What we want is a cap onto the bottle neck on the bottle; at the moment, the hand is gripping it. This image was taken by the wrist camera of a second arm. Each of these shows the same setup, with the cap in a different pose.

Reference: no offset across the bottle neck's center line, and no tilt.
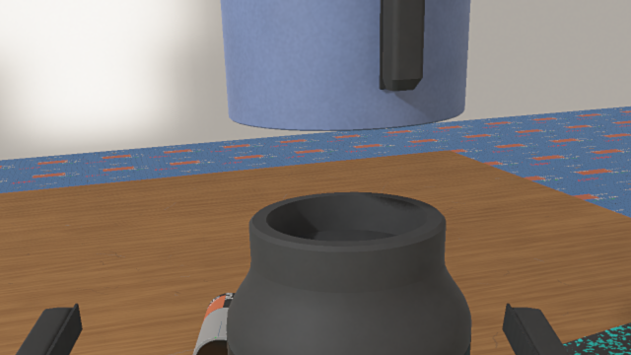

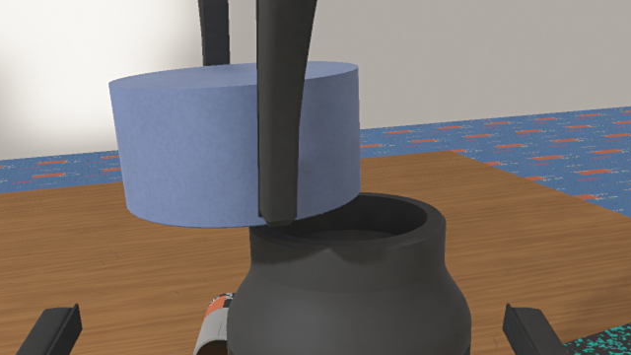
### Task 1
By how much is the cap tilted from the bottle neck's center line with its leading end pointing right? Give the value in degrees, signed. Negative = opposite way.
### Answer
1
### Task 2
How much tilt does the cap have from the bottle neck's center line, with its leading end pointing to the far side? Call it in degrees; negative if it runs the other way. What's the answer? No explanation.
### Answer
0
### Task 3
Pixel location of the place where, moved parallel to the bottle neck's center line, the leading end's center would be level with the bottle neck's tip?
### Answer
(247, 226)
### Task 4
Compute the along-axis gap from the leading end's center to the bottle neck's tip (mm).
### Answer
7.6 mm

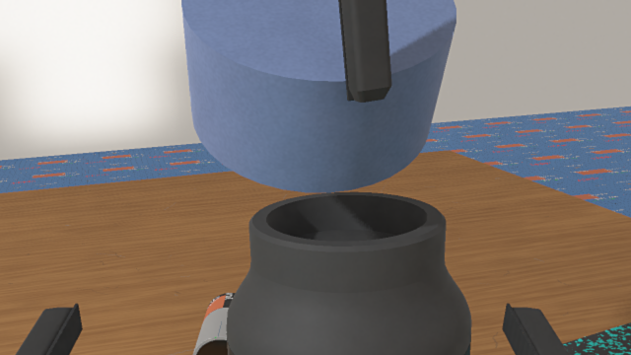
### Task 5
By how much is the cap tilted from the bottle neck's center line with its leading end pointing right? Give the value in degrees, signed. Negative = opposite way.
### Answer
-5
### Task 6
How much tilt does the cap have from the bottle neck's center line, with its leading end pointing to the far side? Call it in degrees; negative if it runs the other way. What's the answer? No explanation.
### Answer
30
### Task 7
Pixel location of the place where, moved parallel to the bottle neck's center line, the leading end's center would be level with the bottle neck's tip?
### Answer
(314, 220)
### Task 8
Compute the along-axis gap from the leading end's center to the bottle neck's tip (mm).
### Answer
23.8 mm

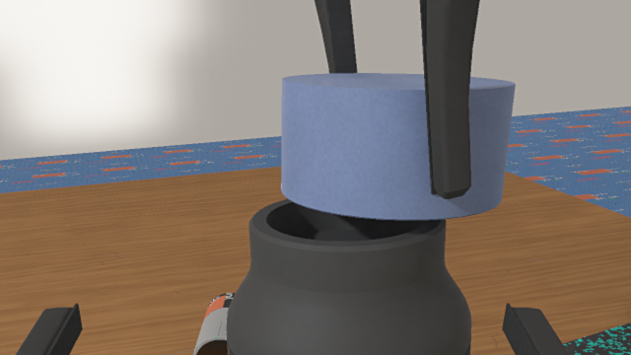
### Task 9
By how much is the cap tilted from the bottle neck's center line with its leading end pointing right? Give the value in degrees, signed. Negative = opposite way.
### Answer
-3
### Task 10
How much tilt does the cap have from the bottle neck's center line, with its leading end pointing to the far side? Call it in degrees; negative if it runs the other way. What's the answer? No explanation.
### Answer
-2
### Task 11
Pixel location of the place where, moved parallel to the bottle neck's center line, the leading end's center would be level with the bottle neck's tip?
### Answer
(389, 208)
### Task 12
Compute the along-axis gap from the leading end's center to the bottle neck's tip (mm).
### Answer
4.0 mm

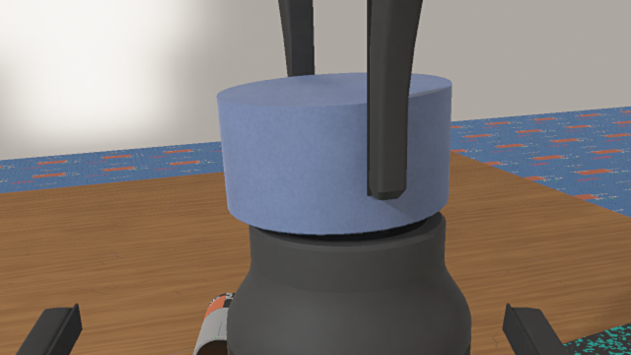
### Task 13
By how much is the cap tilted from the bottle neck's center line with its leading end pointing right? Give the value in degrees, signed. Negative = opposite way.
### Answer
1
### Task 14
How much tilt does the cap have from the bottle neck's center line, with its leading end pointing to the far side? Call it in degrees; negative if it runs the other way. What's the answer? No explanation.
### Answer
2
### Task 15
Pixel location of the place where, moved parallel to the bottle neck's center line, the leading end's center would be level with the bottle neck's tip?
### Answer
(337, 212)
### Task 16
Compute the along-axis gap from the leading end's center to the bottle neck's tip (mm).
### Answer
3.4 mm

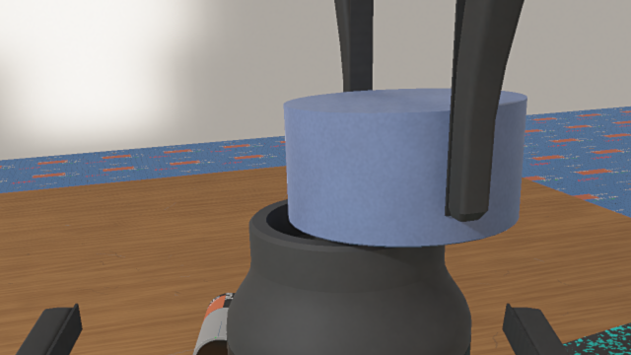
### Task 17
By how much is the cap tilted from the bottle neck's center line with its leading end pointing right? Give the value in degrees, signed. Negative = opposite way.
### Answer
0
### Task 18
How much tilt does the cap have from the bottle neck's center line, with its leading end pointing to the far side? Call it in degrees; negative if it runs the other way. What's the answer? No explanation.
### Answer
-2
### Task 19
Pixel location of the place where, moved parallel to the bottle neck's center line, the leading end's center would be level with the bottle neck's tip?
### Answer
(400, 217)
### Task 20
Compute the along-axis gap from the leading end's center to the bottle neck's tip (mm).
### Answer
0.8 mm

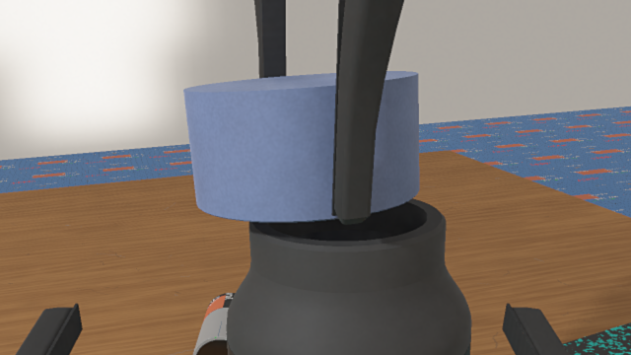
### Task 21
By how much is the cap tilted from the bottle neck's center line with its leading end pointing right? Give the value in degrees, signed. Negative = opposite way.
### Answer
2
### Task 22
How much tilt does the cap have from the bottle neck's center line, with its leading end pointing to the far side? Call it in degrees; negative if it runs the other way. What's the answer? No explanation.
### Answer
-2
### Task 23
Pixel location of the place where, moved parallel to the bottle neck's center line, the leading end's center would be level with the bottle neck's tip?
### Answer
(308, 215)
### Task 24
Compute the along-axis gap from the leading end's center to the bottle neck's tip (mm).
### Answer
4.9 mm
